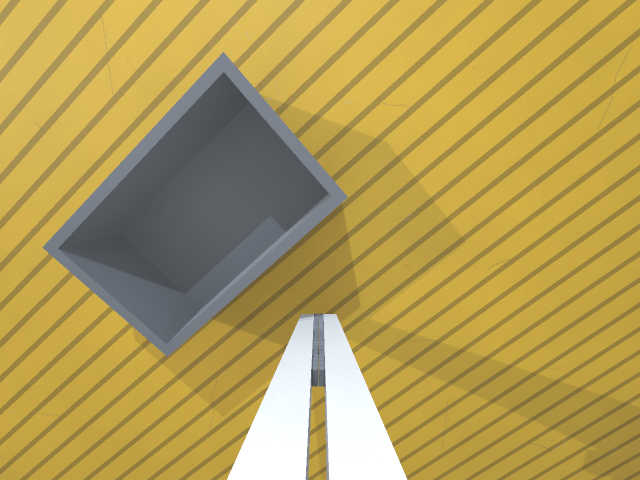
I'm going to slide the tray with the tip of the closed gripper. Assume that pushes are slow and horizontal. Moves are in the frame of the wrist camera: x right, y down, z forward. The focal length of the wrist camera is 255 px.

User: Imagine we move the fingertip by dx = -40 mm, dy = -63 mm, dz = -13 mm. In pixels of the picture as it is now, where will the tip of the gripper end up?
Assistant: [229, 187]

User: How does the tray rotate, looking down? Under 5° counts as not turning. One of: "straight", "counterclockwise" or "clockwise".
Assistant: counterclockwise
